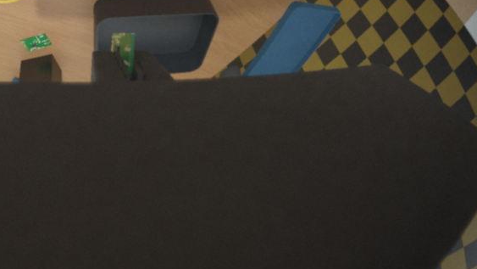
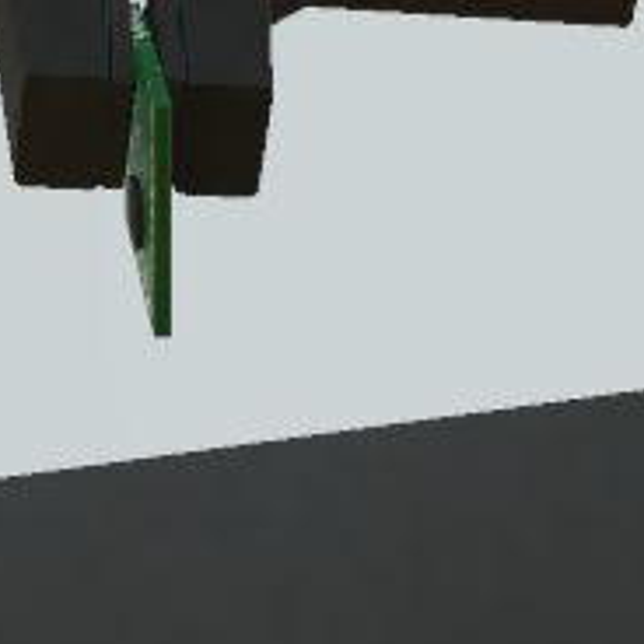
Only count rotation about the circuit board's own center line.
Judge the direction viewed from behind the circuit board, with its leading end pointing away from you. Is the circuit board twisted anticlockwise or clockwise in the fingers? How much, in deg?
4 degrees clockwise

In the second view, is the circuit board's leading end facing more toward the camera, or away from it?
toward

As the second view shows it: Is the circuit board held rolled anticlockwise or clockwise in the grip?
anticlockwise
